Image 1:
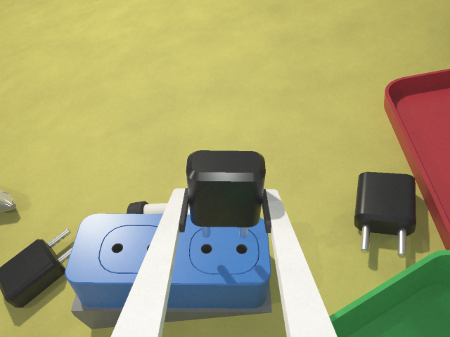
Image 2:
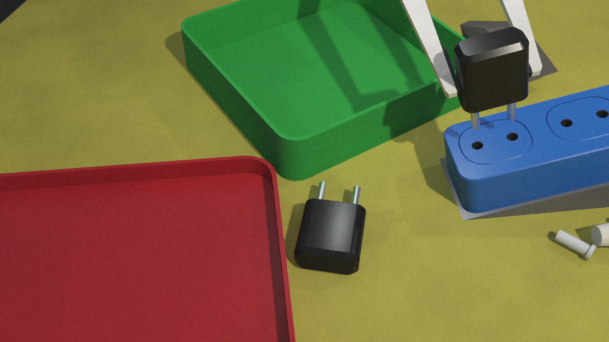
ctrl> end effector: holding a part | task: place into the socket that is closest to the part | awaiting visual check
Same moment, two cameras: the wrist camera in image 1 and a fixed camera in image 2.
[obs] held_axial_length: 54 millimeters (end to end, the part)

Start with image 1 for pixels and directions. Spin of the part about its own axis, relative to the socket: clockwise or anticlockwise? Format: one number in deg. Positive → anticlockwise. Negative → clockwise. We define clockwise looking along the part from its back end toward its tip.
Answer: 0.0
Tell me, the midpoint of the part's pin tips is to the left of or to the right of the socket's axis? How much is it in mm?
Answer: Right, 0.3 mm
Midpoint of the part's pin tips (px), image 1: (224, 235)
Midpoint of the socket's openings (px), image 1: (224, 248)
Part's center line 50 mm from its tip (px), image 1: (225, 168)
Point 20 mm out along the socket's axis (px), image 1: (224, 227)
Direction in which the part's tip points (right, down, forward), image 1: [-0.01, 0.69, 0.73]
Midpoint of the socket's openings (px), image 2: (494, 141)
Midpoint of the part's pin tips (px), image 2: (493, 123)
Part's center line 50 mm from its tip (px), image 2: (490, 48)
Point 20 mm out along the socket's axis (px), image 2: (494, 114)
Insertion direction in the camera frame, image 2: [0.23, 0.66, 0.71]
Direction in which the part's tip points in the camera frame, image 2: [0.24, 0.66, 0.72]
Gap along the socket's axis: 13.5 mm
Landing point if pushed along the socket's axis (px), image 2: (494, 141)
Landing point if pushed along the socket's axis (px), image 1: (224, 249)
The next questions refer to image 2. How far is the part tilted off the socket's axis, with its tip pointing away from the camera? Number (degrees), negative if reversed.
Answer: +0.2
